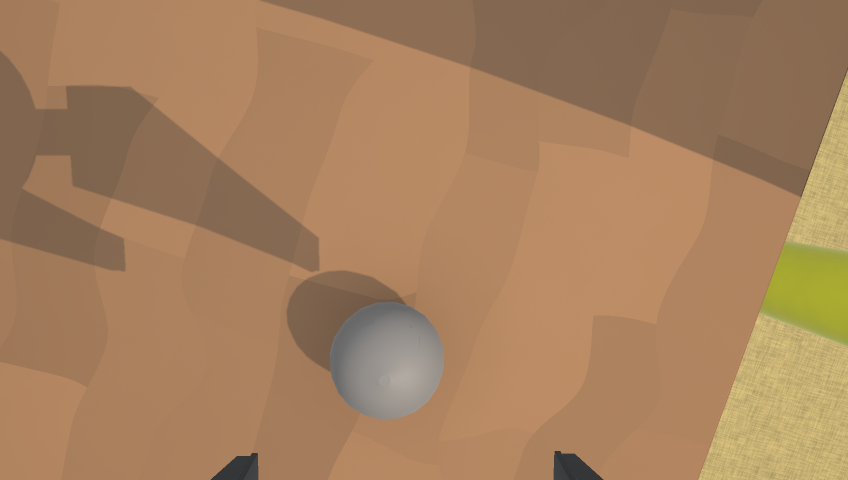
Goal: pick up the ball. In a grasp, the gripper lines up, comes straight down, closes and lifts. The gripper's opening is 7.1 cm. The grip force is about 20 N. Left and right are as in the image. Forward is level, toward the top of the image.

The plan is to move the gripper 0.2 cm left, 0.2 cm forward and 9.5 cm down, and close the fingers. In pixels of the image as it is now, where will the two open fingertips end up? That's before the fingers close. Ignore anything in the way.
[317, 345] and [486, 345]

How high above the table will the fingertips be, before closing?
1.2 cm

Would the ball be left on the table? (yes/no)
no

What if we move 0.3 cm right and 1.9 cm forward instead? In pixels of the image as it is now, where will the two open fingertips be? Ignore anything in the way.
[268, 400] and [567, 399]

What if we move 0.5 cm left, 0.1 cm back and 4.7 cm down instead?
[284, 400] and [500, 399]

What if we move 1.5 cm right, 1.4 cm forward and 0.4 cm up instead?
[316, 428] and [622, 426]

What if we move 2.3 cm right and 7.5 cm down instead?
[374, 367] and [559, 366]
